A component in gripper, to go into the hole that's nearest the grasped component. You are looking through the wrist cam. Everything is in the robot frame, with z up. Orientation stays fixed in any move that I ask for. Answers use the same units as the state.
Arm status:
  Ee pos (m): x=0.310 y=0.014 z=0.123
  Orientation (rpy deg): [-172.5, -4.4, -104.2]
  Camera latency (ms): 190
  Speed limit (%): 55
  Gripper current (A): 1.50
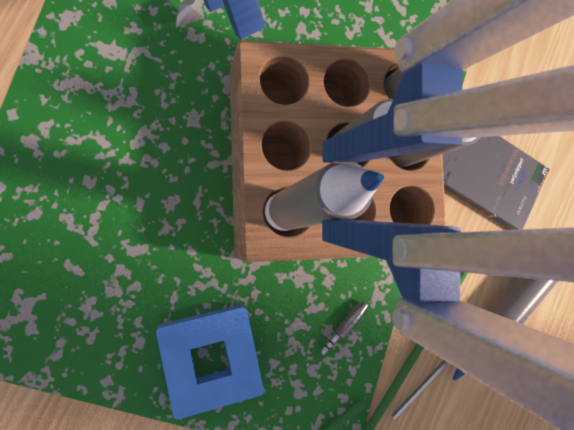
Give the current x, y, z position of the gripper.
x=0.310 y=0.014 z=0.123
